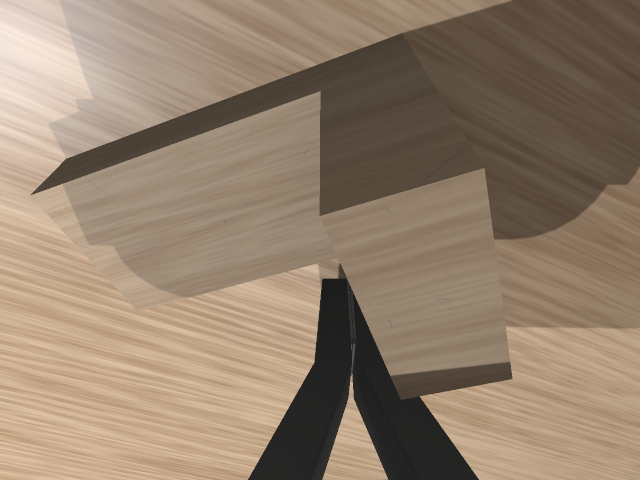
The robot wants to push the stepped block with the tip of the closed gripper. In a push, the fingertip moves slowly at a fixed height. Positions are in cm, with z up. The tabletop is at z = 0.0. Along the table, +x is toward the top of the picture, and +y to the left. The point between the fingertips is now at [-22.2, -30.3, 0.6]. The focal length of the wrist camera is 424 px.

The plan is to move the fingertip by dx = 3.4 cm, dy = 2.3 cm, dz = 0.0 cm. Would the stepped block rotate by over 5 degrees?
Yes.
